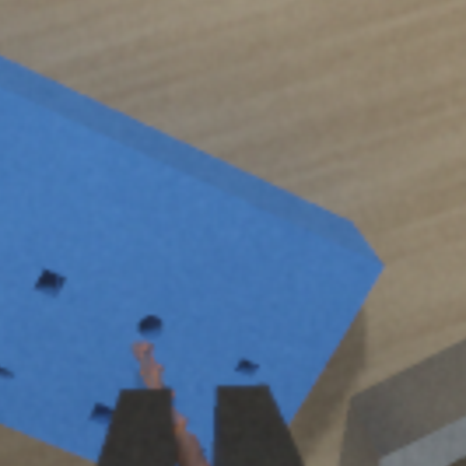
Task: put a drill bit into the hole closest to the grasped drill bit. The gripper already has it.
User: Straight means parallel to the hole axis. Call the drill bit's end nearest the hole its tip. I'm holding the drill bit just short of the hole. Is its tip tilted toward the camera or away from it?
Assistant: Away from the camera.

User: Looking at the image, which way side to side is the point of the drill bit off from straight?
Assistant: Left

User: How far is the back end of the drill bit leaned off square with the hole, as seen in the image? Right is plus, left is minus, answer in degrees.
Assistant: 6°

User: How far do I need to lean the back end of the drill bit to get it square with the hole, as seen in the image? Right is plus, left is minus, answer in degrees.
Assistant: -6°

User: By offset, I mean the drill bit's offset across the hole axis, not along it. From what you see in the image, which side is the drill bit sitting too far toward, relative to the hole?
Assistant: The left
